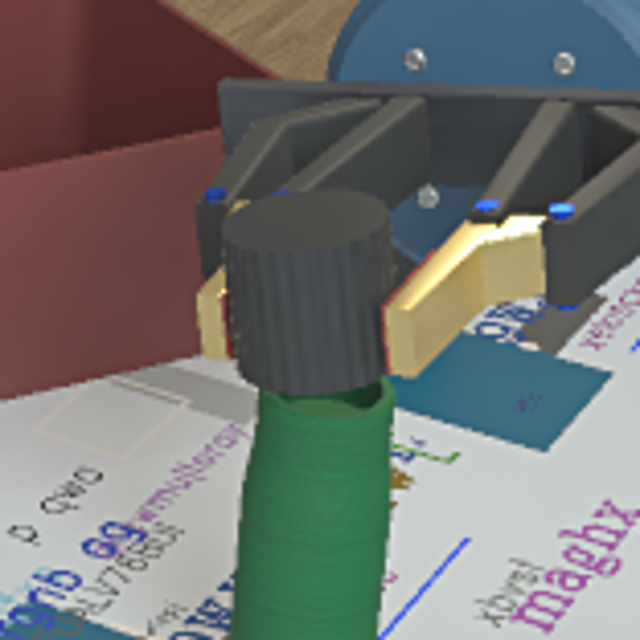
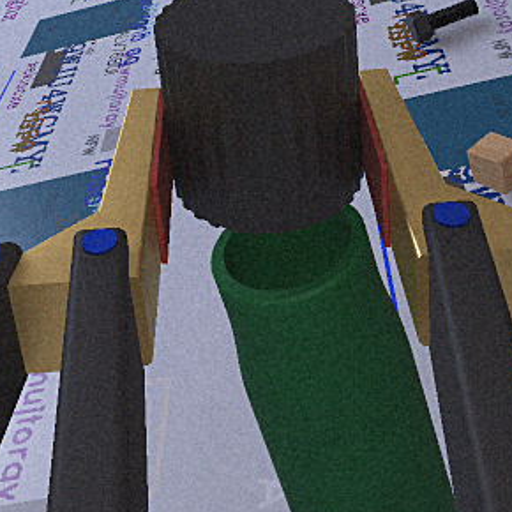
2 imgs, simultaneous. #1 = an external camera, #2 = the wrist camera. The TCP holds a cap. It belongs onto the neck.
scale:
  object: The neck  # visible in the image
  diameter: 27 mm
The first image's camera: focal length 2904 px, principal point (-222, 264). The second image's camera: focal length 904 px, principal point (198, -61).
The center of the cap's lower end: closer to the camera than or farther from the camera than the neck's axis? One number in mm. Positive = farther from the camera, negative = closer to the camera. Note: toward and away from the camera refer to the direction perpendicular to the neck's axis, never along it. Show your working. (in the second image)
The second image: bottom at (267, 173), neck at (286, 241)
The first image: bottom at (319, 360), neck at (327, 386)
Let g be the gap along the axis, d the offset away from the second image's camera, and s the offset to the right in the second image
s ≈ 0.7 mm
In the second image it looks 11.6 mm out along the axis: 0.79 g + 0.62 d = 11.6
In the first image it looks 5.0 mm out along the axis: 0.87 g - 0.48 d + 0.1 s = 5.0
Solving: g = 9.4 mm, d = 6.7 mm
=> 6.7

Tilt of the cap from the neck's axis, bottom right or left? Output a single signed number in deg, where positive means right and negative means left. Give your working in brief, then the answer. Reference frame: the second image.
Bottom at (267, 173)
20 mm back along its center line: (258, 70)
If it were straight, that would be at (235, 74)
The difference has a component of 23.3 px right
At about 6.07 px/mm, that's 23.3 / 6.07 = 3.8 mm
Its top leans asin(3.8 / 20) = 11° that way, so its bottom points left
=> -11
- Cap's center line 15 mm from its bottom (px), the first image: (311, 290)
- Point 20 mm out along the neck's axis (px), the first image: (336, 298)
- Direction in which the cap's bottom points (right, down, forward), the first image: [0.17, 0.92, 0.36]
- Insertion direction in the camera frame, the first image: [0.00, 0.89, 0.46]
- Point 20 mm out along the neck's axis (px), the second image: (253, 143)
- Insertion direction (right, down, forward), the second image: [0.29, 0.90, 0.32]
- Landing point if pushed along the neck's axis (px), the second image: (282, 216)
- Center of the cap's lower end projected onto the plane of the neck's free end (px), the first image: (315, 401)

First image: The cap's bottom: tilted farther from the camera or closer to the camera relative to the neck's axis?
Closer

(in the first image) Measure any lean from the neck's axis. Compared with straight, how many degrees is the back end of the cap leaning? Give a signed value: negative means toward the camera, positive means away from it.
+4°
